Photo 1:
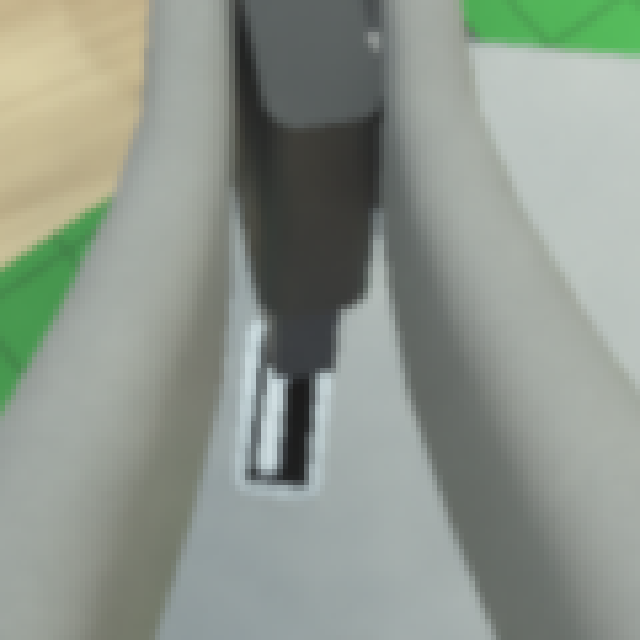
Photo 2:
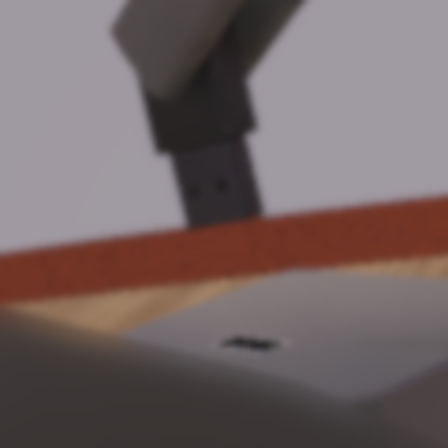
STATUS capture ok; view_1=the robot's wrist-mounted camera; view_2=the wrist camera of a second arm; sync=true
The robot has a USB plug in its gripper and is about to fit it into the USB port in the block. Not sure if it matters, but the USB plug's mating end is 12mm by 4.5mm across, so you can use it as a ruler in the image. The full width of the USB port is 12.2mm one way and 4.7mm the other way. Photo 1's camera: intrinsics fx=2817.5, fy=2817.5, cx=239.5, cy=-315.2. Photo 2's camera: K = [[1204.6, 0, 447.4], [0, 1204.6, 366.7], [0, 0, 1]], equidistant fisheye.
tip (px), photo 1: (289, 301)
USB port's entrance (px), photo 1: (284, 407)
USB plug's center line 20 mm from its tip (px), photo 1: (299, 146)
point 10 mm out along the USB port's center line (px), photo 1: (287, 354)
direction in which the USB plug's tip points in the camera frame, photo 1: [-0.02, 0.67, 0.75]
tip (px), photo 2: (226, 222)
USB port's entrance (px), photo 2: (250, 344)
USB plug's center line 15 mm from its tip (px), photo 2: (202, 124)
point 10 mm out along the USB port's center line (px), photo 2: (237, 281)
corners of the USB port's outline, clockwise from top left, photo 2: (214, 345), (237, 336), (287, 343), (263, 353)
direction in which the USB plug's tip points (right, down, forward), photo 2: [0.21, 0.95, 0.24]
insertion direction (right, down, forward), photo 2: [0.15, 0.94, 0.30]
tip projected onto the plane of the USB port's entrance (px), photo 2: (250, 344)
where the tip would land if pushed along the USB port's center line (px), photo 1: (284, 406)
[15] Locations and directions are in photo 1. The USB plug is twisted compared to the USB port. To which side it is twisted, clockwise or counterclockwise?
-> Counterclockwise
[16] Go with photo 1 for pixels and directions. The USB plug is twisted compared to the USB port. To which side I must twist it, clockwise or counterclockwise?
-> Clockwise
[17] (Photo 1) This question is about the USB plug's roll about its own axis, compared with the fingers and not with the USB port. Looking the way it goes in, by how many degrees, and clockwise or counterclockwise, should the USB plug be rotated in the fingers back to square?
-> It should be rotated 9° clockwise back to square.
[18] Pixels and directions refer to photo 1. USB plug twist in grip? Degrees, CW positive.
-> -9°
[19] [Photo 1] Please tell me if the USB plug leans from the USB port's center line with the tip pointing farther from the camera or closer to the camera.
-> closer
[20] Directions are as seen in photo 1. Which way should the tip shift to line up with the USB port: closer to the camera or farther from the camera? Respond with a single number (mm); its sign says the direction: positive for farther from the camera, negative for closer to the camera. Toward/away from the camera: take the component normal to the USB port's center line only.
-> 0
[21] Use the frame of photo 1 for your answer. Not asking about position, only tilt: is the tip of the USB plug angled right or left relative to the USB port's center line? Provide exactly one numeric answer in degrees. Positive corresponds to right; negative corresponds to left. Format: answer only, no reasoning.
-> 0
